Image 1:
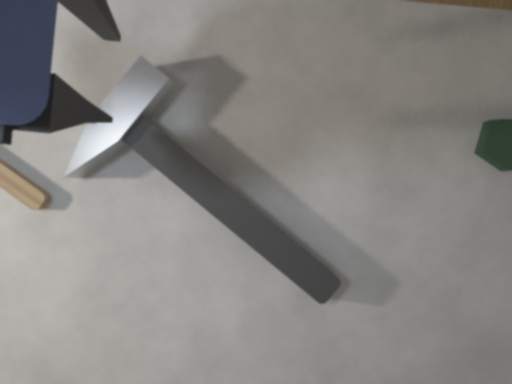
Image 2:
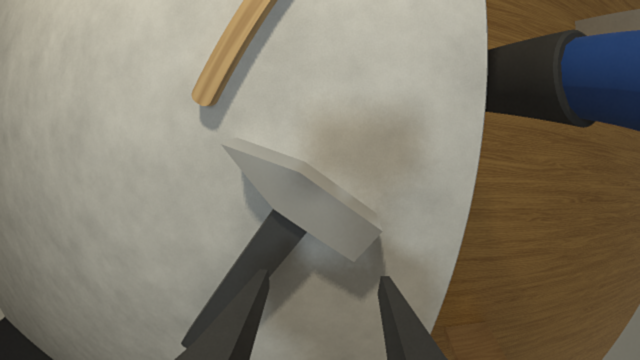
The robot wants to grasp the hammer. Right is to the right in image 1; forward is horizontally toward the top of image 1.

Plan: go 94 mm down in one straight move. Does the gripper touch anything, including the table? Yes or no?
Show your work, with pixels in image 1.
Path of the gripper's tip: [108, 79] to [146, 108]
Height above the table: 90 mm to -4 mm
After 60 mm, a finger hits the hammer at [132, 67].
Answer: Yes
